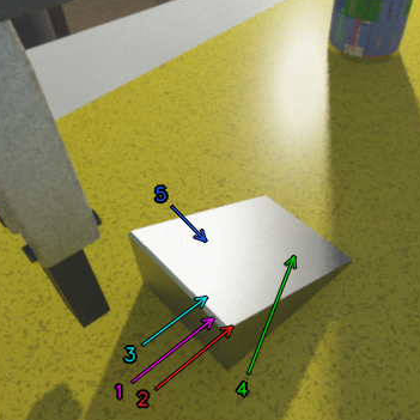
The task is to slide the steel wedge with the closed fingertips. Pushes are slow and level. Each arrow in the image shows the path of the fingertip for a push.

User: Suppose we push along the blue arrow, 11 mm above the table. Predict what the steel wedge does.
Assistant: It slides along with almost no turn.
